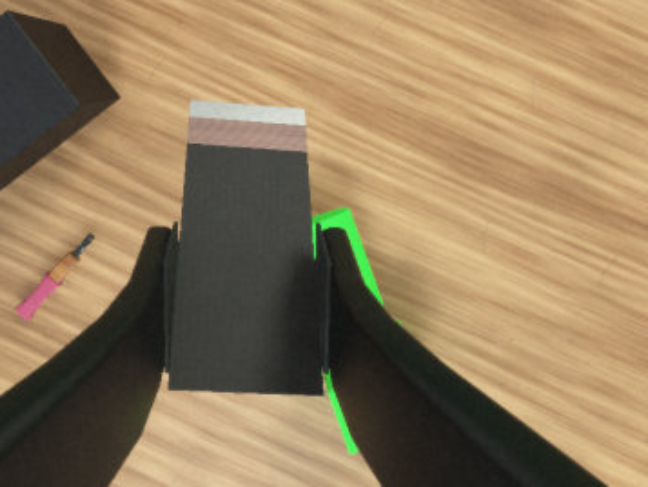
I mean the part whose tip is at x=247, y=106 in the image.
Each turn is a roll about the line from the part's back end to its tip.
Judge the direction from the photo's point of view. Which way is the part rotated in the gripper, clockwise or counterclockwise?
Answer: Clockwise
